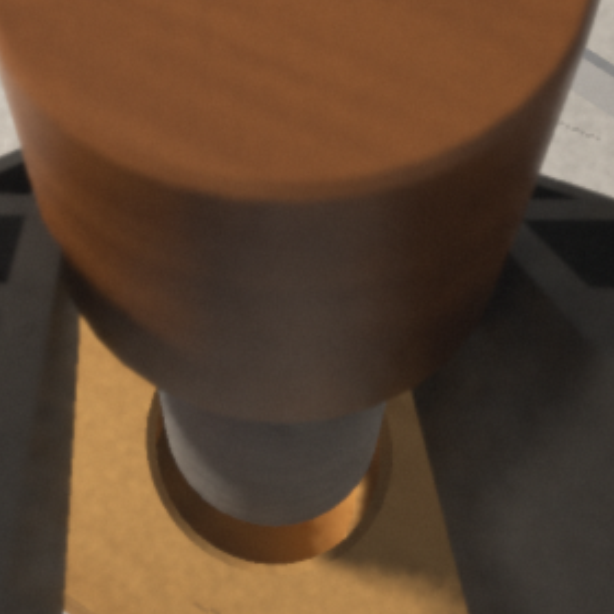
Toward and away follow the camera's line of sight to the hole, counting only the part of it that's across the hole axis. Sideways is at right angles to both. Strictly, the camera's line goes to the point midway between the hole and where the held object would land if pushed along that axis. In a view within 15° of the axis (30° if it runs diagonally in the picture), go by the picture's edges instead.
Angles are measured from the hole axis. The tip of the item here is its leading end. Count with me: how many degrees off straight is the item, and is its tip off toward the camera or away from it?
2 degrees, toward the camera.
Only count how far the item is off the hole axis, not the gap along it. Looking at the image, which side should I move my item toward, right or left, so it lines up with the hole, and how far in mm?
Right, 0.6 mm
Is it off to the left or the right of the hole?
left
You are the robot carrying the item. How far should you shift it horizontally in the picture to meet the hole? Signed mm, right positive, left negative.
+0.6 mm
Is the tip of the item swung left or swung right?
It's swung right.
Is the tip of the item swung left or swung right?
It's swung right.
